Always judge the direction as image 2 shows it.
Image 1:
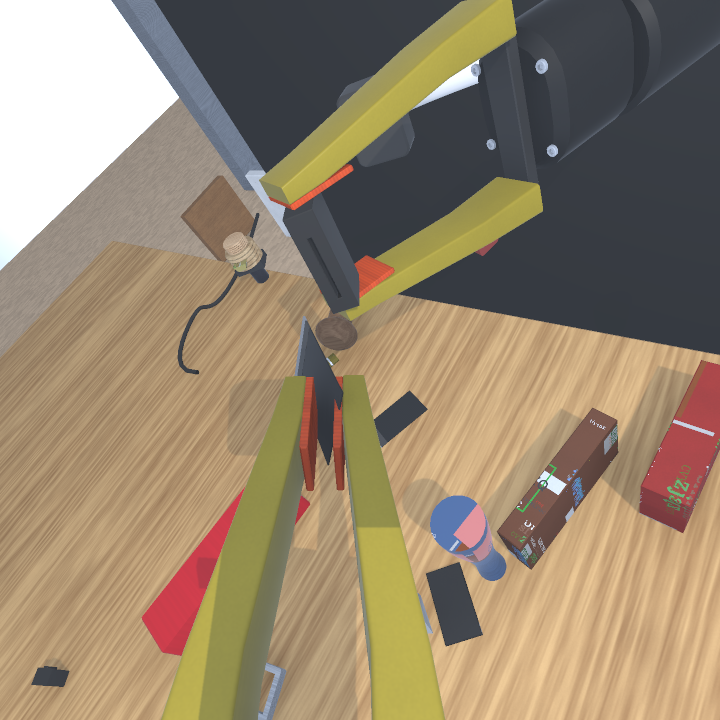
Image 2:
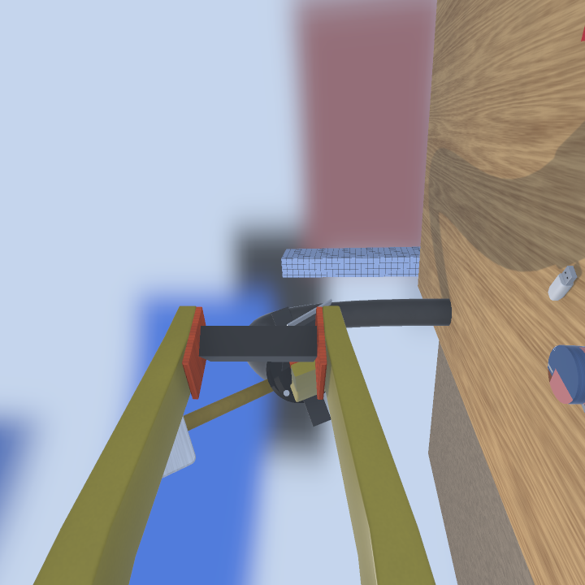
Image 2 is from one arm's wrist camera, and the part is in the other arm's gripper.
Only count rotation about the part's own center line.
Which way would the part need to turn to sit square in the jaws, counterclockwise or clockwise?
Clockwise

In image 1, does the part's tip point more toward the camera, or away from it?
Away

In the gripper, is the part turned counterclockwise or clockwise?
Counterclockwise

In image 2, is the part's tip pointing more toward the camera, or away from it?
Toward
